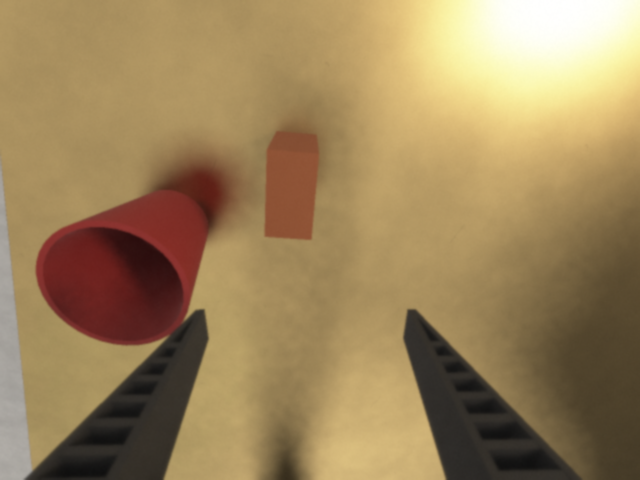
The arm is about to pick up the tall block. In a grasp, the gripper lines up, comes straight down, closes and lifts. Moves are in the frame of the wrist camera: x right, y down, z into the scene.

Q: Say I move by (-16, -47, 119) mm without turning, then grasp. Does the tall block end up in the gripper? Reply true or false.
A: true

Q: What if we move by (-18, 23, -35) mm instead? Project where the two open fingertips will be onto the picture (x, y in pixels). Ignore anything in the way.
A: (76, 464) and (363, 459)

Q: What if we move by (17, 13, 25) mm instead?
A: (271, 340) and (433, 340)

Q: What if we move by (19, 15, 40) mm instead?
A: (279, 336) and (426, 336)

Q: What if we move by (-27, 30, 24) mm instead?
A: (158, 385) and (324, 383)

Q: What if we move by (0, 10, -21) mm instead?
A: (181, 381) and (423, 379)

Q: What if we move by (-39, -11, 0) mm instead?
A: (88, 291) and (288, 291)

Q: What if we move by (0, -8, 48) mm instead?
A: (240, 282) and (380, 282)

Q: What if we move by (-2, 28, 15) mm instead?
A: (216, 391) and (391, 389)
